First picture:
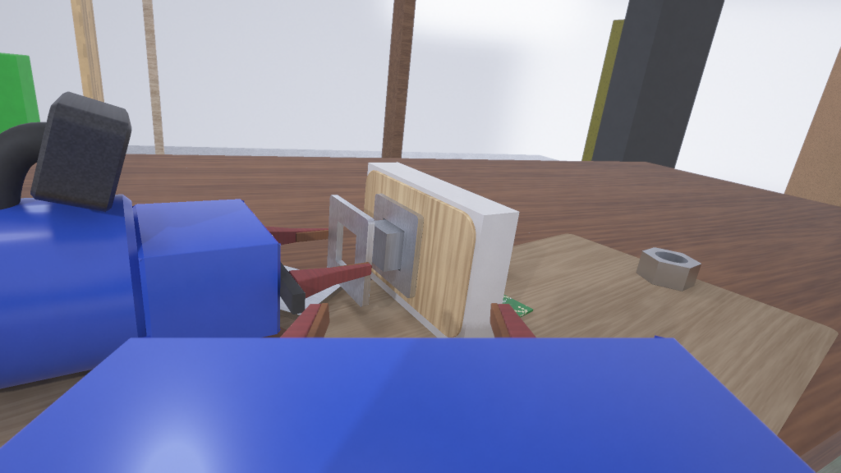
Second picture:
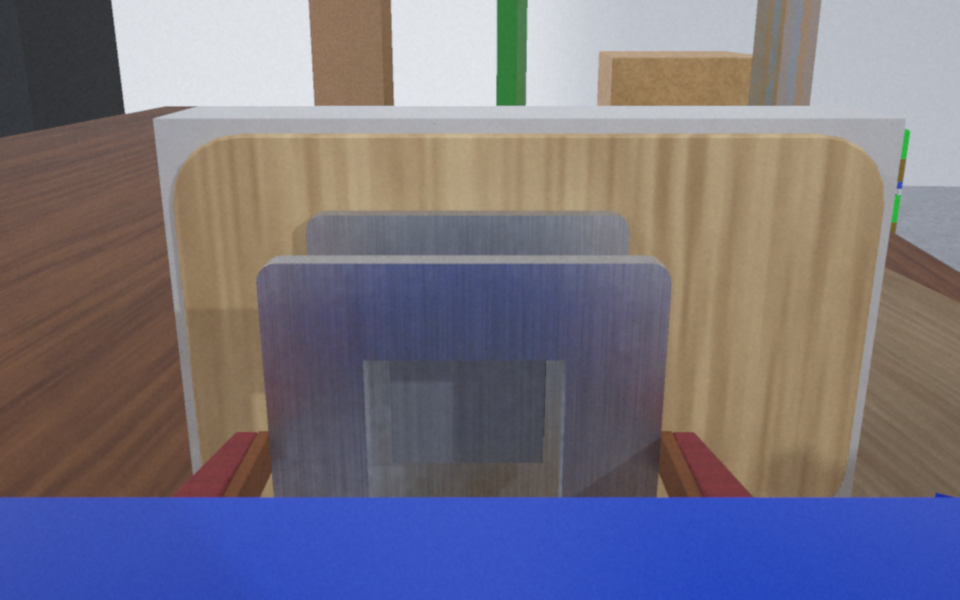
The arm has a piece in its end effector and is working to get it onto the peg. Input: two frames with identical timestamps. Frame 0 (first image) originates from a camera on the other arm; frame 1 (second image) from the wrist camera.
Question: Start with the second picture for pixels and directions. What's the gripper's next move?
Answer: It's lined up and straight, so slide it straight on.
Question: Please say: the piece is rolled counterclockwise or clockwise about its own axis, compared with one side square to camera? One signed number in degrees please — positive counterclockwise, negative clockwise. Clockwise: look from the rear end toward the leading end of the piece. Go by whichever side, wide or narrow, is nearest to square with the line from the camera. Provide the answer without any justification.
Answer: 2
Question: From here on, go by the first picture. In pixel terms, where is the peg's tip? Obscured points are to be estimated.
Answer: [375, 246]
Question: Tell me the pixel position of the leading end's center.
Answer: [351, 248]
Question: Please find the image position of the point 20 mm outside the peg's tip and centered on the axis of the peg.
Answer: [344, 249]
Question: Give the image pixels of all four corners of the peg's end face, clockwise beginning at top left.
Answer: [368, 221], [386, 234], [383, 271], [365, 256]
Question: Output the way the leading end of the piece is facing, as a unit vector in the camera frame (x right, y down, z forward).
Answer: [0.84, -0.09, 0.54]
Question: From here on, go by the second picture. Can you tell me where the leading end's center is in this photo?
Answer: [465, 437]
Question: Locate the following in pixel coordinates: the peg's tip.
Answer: [467, 394]
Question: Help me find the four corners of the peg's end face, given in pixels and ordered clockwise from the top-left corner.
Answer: [387, 321], [546, 321], [542, 463], [392, 463]
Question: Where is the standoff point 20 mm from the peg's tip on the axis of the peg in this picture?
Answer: [465, 456]
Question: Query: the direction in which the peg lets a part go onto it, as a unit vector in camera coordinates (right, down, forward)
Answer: [0.00, -0.30, 0.96]
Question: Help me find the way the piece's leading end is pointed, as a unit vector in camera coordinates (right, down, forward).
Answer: [0.00, -0.30, 0.95]
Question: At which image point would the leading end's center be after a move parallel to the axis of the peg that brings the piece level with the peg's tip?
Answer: [467, 390]
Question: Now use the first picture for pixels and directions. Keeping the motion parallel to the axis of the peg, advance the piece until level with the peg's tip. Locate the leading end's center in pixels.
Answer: [375, 245]
